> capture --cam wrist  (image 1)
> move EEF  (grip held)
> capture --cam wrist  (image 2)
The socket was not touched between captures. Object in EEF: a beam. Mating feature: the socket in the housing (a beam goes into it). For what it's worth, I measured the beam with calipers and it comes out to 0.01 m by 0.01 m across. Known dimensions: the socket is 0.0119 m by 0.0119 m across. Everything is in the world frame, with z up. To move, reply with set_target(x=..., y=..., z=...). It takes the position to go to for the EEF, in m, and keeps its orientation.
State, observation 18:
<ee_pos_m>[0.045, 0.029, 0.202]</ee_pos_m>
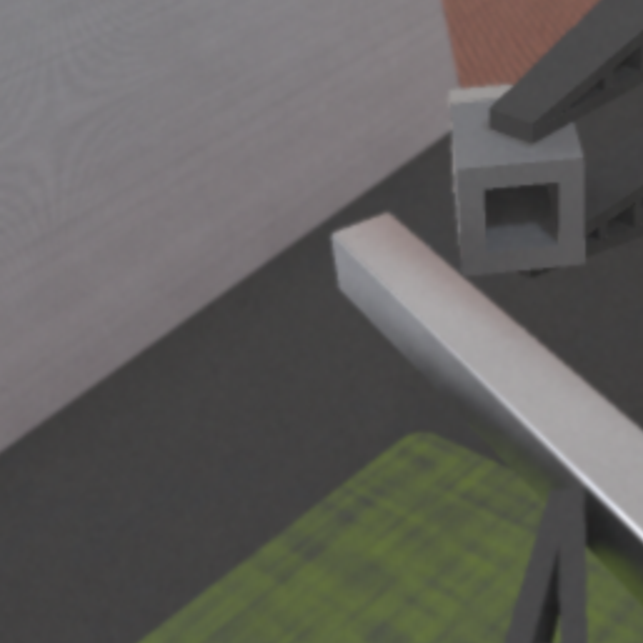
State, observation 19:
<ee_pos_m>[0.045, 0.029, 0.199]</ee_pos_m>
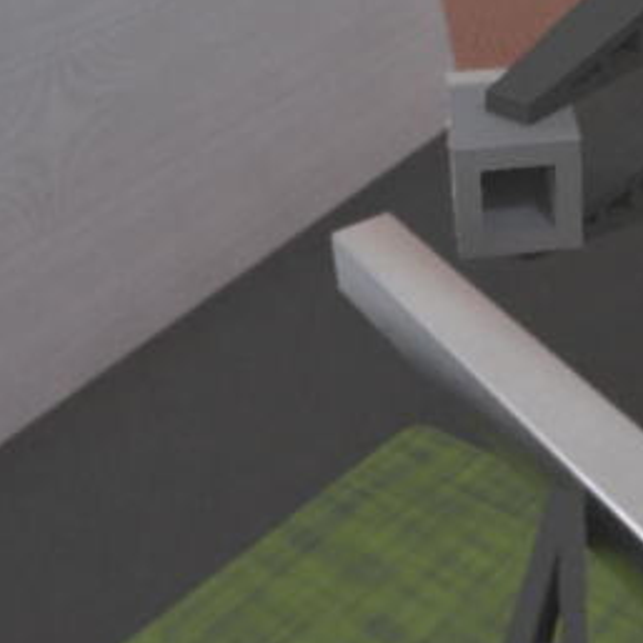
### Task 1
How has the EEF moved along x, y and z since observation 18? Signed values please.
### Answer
[0.000, 0.000, -0.003]
